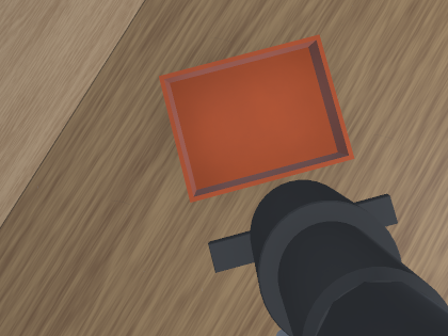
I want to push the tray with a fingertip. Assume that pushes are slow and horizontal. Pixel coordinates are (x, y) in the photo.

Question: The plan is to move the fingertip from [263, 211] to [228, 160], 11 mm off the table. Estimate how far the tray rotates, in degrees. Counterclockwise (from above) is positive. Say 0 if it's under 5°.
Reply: -15
